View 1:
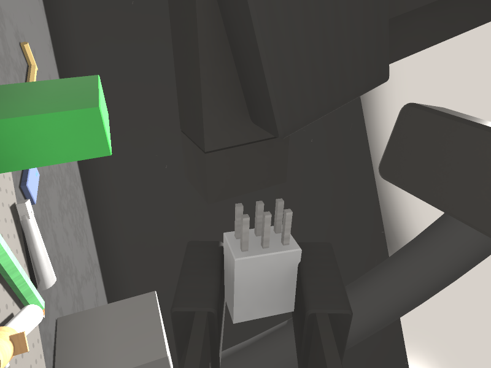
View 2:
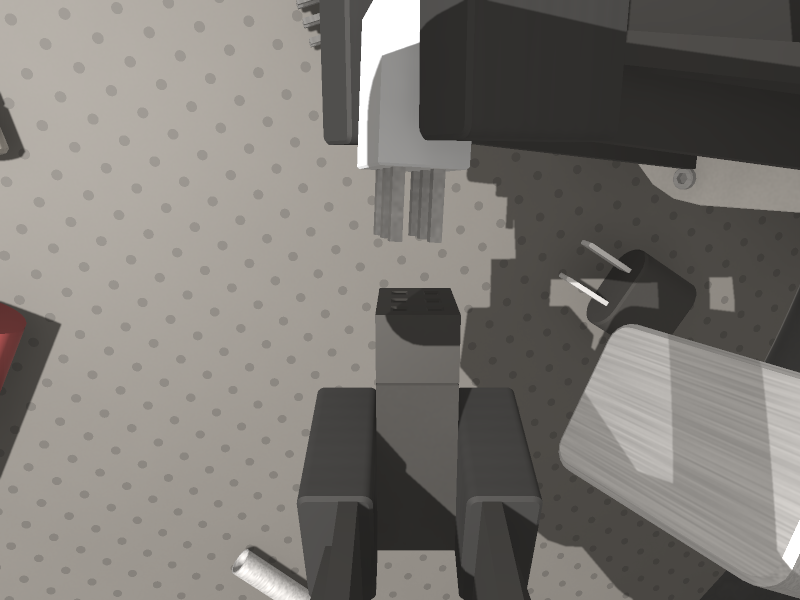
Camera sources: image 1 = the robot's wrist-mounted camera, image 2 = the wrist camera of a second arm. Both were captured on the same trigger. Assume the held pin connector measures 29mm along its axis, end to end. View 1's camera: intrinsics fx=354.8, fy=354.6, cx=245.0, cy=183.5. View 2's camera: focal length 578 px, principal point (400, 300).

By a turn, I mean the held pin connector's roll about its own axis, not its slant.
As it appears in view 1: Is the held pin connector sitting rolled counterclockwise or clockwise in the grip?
counterclockwise

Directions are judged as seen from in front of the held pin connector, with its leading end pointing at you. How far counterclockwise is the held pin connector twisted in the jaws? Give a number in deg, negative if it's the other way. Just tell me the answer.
17

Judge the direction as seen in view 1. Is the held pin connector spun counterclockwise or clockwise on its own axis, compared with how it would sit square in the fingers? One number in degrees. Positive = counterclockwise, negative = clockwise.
17
